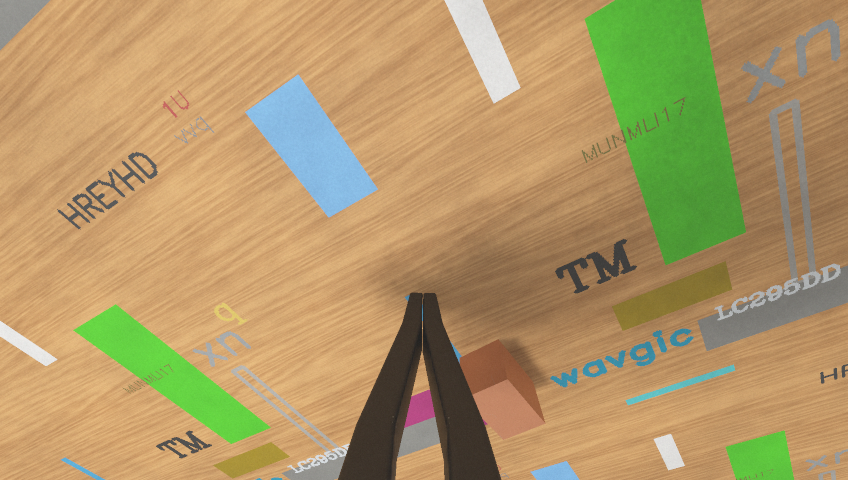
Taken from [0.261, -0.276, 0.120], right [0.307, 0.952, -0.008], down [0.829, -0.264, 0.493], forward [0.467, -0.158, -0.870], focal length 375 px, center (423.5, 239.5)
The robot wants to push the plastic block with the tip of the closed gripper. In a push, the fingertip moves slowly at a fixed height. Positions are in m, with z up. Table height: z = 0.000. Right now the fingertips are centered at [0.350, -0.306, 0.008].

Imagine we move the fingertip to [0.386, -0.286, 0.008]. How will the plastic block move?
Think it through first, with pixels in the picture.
The push goes from [422, 308] to [493, 362].
In the picture, it goes mostly right.
The center of mass is at [500, 389]. Projected to the push's height, it's at [499, 384].
The push's line passes above the center of mass.
Pushing right, above the center of mass, turns it clockwise.
Answer: It slides, and turns clockwise by about 15° (seen from above).
